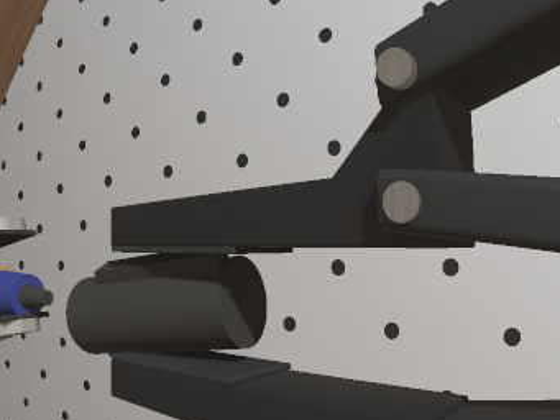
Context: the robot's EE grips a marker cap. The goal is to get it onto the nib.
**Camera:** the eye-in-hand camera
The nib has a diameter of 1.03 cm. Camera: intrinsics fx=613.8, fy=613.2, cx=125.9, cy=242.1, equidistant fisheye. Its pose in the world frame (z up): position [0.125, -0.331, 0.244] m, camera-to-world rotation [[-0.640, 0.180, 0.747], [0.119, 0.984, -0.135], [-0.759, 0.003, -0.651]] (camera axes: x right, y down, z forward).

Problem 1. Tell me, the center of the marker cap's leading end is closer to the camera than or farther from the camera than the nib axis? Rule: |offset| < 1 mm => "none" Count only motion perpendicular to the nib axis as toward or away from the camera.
farther
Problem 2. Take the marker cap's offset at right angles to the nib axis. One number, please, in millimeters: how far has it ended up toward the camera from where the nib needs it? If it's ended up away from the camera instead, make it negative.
-2.1 mm
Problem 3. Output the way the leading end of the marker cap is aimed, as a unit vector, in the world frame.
[0.99, -0.04, 0.14]
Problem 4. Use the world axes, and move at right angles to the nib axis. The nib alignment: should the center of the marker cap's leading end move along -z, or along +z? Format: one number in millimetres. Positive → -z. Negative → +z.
-1.7
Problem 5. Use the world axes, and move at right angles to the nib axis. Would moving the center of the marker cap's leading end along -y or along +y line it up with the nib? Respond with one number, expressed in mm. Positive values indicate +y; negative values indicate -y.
-2.7
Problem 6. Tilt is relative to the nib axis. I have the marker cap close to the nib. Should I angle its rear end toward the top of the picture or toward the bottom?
Bottom
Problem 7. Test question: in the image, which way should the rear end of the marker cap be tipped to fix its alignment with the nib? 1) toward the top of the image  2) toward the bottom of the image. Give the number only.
2
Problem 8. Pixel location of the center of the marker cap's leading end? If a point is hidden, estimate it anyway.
[93, 315]
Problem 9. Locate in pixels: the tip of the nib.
[47, 298]
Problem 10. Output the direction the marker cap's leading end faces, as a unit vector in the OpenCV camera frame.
[-0.75, 0.14, 0.65]
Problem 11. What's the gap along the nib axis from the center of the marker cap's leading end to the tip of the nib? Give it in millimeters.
11.2 mm
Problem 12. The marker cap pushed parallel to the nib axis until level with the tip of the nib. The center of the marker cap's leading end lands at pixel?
[54, 311]
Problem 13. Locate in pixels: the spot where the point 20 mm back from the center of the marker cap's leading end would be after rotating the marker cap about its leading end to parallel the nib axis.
[177, 324]
